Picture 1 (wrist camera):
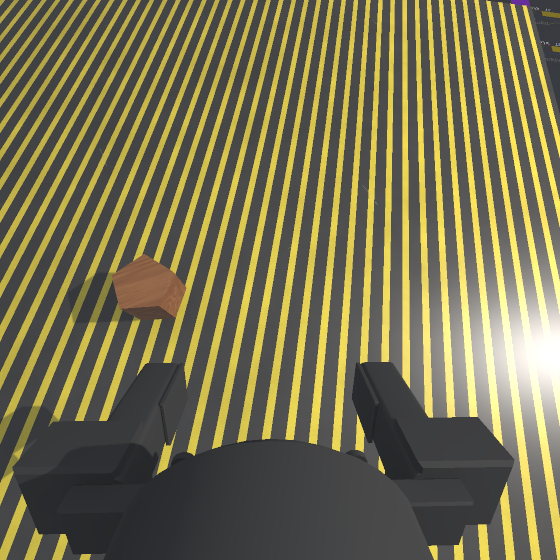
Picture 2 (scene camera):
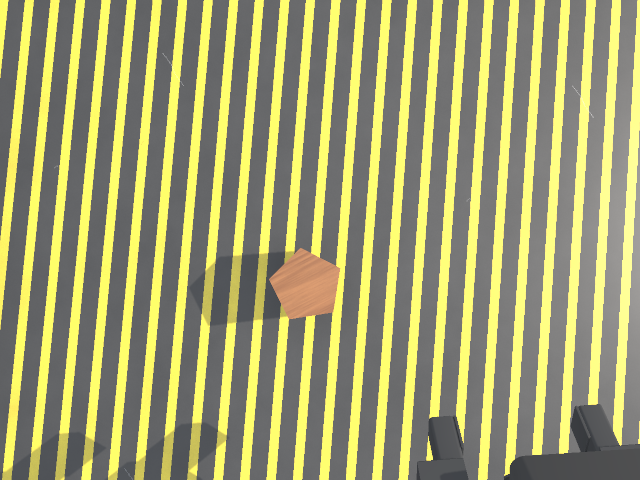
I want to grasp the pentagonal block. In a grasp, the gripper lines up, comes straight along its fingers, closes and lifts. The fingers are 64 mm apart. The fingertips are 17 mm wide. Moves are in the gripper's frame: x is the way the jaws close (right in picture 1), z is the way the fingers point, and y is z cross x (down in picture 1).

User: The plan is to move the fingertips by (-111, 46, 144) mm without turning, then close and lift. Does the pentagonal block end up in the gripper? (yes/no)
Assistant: yes

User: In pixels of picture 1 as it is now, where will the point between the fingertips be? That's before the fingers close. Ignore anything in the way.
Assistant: (147, 316)

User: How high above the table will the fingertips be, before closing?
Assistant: 19 mm
